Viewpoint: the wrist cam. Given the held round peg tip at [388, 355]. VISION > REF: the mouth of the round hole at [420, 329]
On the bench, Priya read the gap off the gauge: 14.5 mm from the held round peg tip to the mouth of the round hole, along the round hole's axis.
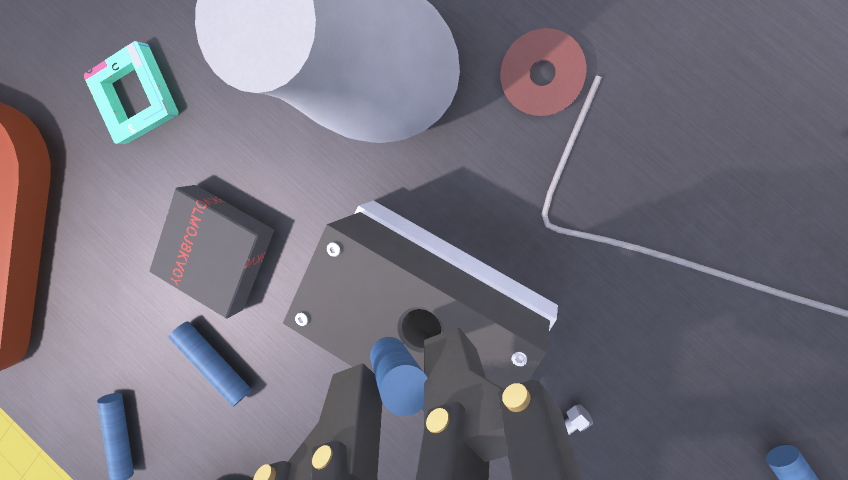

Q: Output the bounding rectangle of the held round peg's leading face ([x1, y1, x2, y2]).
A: [370, 336, 406, 373]

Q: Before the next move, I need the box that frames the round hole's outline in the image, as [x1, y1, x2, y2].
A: [400, 310, 440, 349]

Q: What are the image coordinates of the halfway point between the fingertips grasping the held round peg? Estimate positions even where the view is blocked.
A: [403, 362]

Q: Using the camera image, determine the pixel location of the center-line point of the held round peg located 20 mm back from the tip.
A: [395, 369]

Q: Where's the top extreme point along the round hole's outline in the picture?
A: [420, 310]

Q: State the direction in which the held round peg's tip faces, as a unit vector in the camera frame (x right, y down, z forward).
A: [-0.15, 0.04, 0.99]

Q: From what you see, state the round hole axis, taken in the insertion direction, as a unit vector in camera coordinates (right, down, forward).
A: [0.26, -0.19, 0.94]

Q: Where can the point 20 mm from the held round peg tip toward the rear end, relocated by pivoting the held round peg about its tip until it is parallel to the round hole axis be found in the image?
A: [361, 388]

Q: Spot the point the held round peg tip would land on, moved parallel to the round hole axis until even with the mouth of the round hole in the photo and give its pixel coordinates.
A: [404, 336]

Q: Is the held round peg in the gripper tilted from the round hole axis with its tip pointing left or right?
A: Left

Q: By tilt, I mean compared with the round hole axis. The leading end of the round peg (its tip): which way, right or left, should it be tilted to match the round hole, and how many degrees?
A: Right, 23°

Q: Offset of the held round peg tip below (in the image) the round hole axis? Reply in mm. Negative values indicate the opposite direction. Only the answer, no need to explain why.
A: 2.5

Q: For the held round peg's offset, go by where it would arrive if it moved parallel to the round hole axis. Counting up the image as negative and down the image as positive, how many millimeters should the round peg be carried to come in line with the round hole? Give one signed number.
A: -2.5 mm

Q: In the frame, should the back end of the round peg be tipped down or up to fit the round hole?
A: down

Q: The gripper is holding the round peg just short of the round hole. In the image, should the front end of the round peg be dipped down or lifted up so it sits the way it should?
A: up

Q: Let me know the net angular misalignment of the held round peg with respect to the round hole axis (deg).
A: 28
